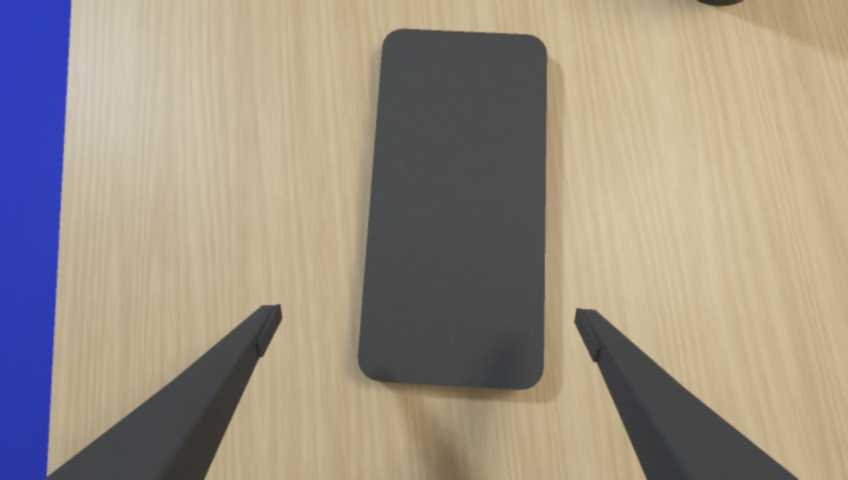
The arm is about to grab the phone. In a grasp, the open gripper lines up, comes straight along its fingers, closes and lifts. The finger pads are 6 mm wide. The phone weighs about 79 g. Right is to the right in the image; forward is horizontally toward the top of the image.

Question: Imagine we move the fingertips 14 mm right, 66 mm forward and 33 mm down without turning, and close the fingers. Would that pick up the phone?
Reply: Yes

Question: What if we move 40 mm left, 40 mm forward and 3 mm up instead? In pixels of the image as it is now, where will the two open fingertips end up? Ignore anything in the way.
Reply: (167, 192) and (452, 195)

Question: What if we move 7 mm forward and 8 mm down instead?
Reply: (289, 292) and (565, 295)
